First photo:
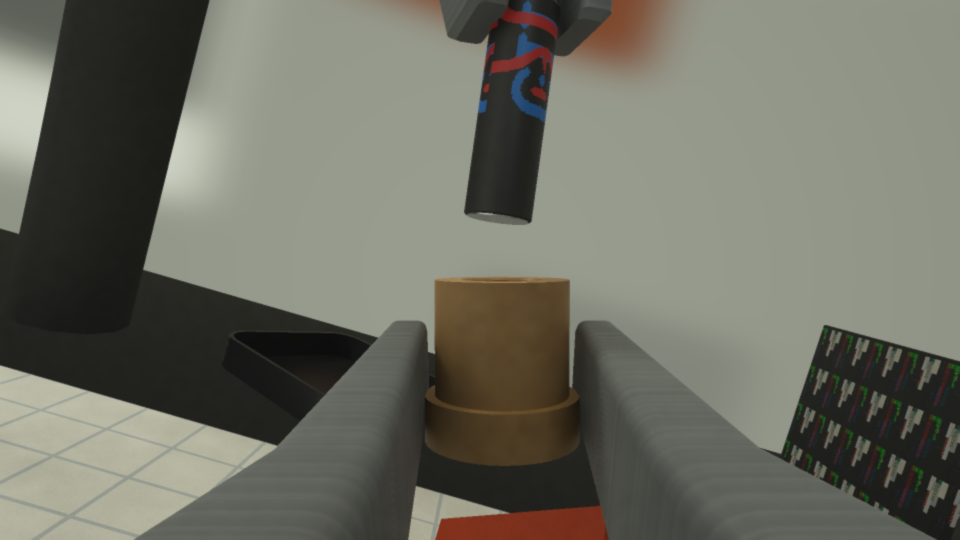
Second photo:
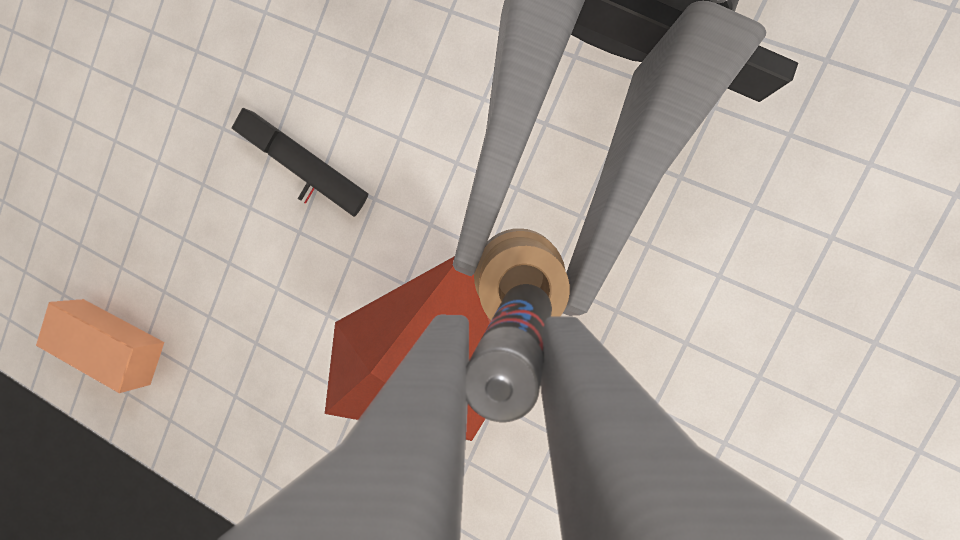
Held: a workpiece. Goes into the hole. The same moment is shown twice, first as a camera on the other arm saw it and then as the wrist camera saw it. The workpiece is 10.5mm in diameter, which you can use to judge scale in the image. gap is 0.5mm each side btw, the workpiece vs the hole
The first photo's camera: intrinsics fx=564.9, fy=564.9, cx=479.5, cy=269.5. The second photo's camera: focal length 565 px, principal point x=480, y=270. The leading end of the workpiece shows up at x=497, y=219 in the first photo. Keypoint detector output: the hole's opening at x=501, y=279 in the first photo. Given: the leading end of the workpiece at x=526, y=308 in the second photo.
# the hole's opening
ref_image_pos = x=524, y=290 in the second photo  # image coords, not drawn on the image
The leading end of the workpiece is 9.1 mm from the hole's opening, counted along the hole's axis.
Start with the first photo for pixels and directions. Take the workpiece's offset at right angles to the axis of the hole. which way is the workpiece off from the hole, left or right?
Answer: left
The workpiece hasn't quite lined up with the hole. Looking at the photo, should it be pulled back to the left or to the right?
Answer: It should be pulled back to the right.
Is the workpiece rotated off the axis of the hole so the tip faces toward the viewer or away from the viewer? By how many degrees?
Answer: toward, 3.6°
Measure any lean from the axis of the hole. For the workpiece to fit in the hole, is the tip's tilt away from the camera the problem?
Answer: No
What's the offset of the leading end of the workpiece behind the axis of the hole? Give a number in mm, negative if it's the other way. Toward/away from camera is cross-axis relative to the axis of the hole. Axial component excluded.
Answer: +1.7
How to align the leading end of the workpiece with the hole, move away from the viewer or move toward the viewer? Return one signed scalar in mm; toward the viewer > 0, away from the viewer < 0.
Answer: +1.7
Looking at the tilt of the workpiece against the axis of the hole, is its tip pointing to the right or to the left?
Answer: left
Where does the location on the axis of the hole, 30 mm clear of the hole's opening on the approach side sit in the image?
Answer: x=502, y=78
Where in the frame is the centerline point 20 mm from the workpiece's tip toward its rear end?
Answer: x=515, y=91
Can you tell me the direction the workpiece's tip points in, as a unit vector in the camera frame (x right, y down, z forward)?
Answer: [-0.14, 0.99, -0.03]
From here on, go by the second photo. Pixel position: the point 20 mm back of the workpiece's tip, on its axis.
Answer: x=517, y=335
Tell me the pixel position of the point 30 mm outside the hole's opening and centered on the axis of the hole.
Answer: x=535, y=326
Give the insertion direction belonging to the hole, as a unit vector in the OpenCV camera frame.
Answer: [0.01, -0.17, 0.99]
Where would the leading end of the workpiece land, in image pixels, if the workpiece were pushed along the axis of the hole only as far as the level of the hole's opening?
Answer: x=523, y=298
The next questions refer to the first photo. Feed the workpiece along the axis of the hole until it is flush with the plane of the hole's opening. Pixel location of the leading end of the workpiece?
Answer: x=497, y=278
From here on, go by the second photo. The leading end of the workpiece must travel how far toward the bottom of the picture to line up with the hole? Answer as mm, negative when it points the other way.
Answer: -1.9
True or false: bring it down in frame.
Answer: False
